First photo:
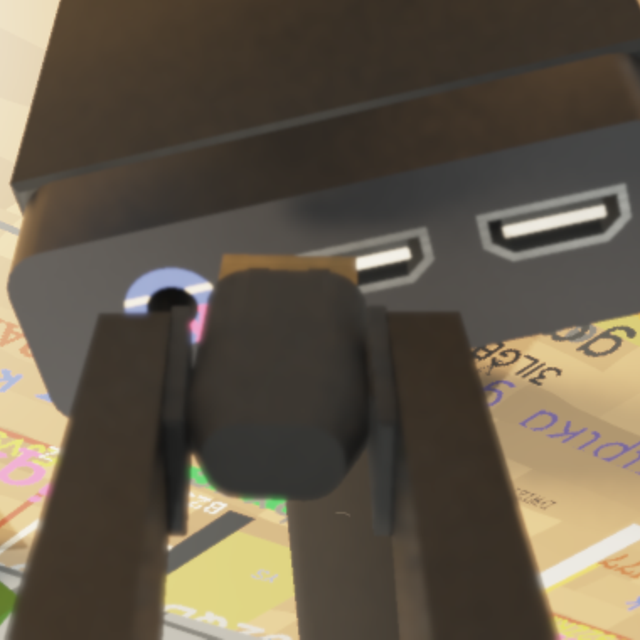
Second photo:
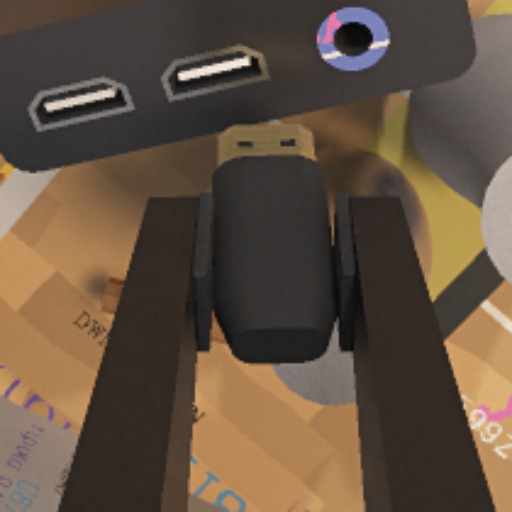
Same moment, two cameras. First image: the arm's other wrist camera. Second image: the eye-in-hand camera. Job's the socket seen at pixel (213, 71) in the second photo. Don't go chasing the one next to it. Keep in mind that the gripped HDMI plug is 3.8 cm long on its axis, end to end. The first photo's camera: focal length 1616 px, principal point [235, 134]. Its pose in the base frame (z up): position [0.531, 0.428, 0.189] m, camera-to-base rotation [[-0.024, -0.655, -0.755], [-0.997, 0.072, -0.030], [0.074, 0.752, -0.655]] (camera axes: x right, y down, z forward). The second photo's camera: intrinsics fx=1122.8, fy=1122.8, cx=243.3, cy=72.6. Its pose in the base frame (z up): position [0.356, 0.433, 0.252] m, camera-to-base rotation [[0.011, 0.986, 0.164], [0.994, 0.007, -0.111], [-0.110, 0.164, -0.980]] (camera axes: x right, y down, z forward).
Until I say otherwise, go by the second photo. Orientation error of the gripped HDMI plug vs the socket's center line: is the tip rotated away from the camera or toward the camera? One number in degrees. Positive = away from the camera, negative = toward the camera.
-10
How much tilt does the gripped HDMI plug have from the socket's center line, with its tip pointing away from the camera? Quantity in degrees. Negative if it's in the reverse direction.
-10
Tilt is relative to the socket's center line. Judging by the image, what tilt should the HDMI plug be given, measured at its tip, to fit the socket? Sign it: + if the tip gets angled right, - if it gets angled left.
3°
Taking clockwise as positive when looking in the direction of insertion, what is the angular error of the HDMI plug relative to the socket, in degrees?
14°
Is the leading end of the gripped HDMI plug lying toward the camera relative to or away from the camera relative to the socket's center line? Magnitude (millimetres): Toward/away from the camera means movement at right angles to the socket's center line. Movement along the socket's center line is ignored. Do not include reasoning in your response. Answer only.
Away, 5 mm
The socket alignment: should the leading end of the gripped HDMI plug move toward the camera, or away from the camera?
Toward
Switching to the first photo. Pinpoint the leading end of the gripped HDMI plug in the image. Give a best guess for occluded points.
[290, 274]
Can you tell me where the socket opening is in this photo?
[360, 267]
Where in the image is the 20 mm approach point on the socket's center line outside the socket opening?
[370, 378]
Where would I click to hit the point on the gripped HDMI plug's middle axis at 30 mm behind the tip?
[277, 413]
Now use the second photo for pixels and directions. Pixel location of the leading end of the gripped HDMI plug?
[265, 135]
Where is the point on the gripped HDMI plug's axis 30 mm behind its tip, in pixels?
[276, 293]
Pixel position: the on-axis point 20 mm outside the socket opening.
[207, 142]
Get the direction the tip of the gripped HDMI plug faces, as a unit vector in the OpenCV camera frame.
[-0.03, -0.63, 0.77]
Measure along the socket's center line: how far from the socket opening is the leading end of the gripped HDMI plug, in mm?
10 mm
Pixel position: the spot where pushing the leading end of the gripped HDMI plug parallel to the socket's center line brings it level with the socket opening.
[265, 102]
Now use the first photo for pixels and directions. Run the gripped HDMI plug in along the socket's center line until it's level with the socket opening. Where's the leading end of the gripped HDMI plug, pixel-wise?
[289, 225]
